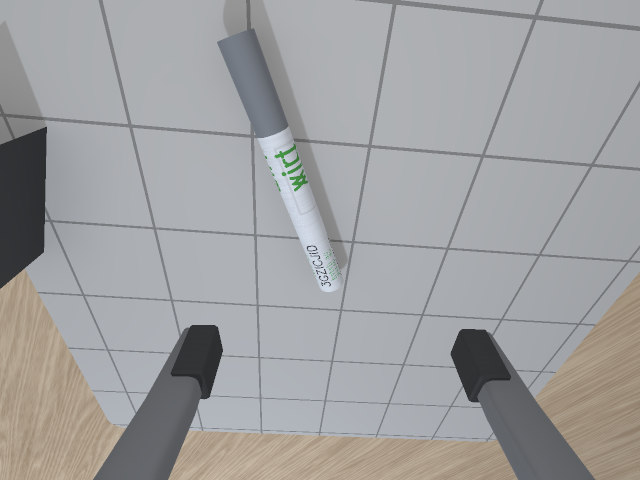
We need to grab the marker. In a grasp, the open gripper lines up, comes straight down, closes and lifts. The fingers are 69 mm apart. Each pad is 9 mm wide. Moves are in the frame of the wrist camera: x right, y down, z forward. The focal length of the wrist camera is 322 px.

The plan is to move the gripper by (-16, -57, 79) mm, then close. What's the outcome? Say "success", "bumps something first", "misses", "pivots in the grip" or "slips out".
success

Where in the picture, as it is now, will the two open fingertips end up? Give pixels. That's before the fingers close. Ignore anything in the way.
(235, 186) and (363, 189)
